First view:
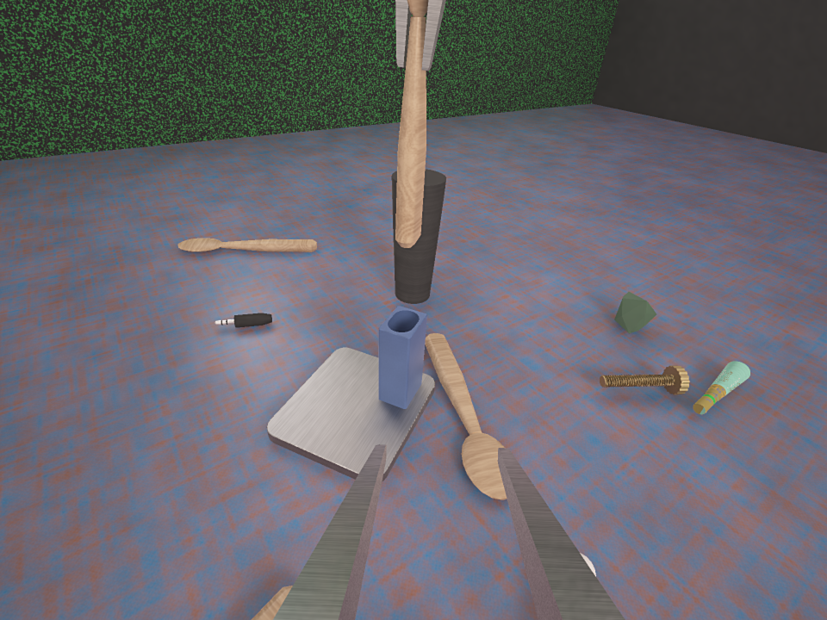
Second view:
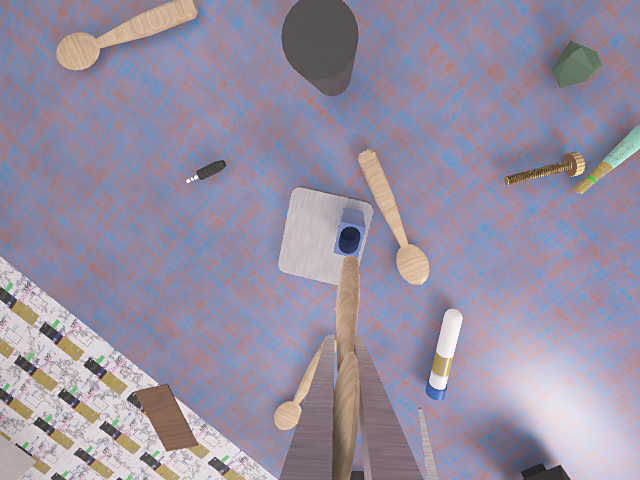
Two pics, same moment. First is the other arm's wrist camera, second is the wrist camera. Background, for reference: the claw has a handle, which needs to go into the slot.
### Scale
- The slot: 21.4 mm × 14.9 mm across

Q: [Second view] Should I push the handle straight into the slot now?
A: Yes. It's lined up and straight, so push it straight in.
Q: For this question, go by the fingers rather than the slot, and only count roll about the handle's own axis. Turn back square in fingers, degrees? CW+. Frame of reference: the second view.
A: -12°
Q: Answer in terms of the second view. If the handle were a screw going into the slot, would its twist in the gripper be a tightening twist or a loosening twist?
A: It would be a tightening twist of 12 degrees.
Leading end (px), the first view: (407, 243)
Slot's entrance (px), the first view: (403, 321)
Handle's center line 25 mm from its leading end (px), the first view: (410, 194)
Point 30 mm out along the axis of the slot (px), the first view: (405, 274)
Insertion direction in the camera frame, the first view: [-0.05, 0.82, 0.57]
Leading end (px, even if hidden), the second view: (349, 265)
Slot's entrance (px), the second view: (349, 240)
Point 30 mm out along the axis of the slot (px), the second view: (348, 253)
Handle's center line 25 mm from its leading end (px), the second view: (348, 282)
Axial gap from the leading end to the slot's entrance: 48.3 mm
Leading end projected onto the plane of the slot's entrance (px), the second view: (350, 242)
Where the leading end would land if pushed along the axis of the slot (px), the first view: (404, 322)
